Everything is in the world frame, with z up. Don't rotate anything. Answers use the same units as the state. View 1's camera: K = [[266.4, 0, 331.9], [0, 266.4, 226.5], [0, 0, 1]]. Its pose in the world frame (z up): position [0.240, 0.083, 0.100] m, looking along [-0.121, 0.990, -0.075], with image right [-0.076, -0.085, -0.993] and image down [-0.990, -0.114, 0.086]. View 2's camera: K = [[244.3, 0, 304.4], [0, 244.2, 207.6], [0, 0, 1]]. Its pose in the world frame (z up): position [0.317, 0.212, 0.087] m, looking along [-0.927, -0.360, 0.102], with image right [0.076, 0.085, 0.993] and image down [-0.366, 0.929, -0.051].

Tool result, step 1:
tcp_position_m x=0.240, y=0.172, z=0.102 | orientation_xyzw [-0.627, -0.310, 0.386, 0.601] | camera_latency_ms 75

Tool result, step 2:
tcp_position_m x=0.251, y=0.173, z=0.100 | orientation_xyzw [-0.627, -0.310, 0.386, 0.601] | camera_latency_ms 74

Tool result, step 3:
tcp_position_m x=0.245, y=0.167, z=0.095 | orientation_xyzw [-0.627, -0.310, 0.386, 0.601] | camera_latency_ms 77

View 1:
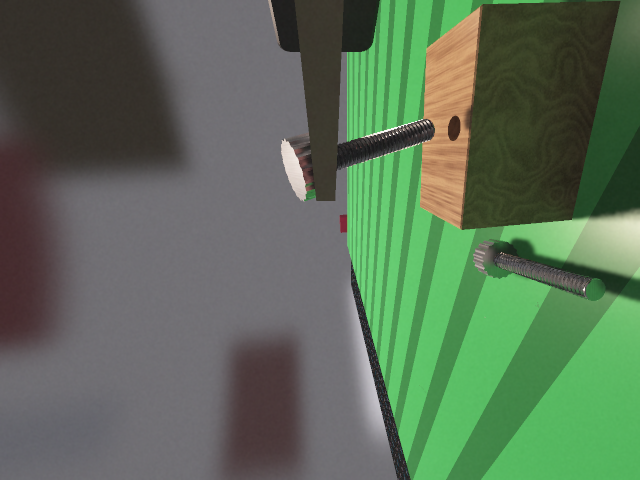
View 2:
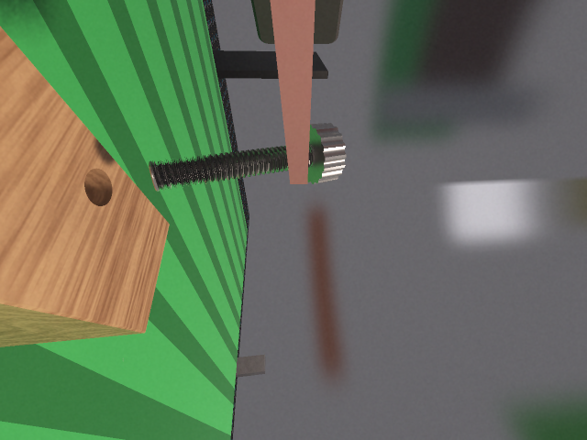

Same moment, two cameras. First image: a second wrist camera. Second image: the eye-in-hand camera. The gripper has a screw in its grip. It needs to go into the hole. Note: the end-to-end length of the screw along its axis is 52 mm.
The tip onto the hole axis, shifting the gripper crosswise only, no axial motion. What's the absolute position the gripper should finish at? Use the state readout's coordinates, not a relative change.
x=0.245, y=0.170, z=0.095
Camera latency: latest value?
77 ms
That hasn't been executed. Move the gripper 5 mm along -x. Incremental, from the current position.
x=-0.005, y=0.000, z=0.000
